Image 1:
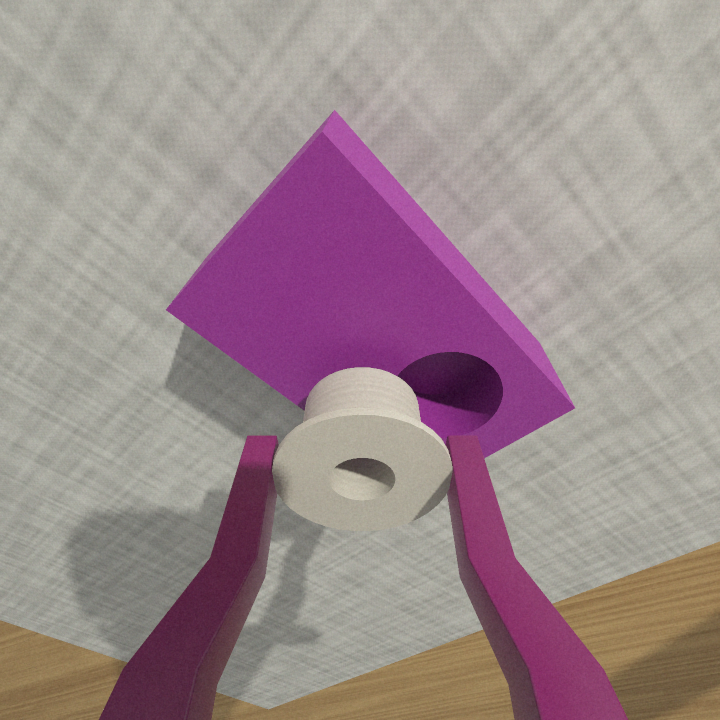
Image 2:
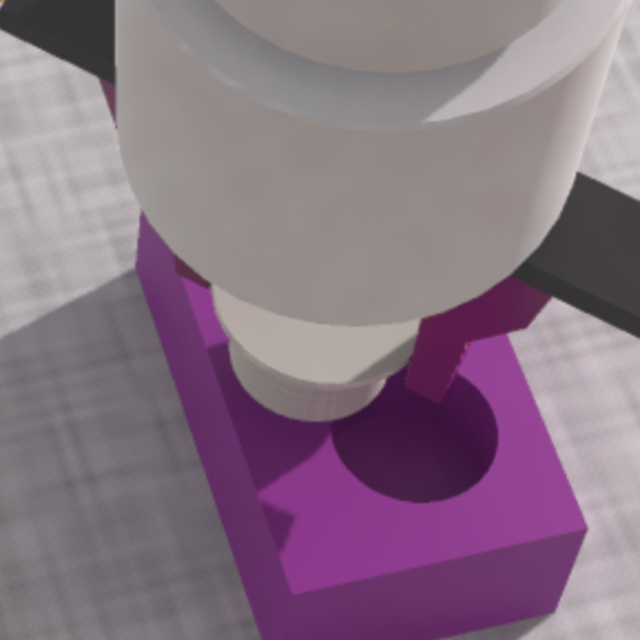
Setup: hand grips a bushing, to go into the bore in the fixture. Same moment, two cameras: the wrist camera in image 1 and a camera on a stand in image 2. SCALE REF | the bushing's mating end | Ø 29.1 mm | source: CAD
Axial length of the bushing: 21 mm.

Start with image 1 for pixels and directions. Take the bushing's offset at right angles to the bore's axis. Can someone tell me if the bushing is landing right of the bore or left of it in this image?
It's landing left of it.

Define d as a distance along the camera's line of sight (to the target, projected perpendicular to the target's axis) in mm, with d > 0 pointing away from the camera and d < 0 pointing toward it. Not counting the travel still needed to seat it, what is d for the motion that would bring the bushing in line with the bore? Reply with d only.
4

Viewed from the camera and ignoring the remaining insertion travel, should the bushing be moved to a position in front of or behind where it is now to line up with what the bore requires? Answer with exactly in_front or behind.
behind
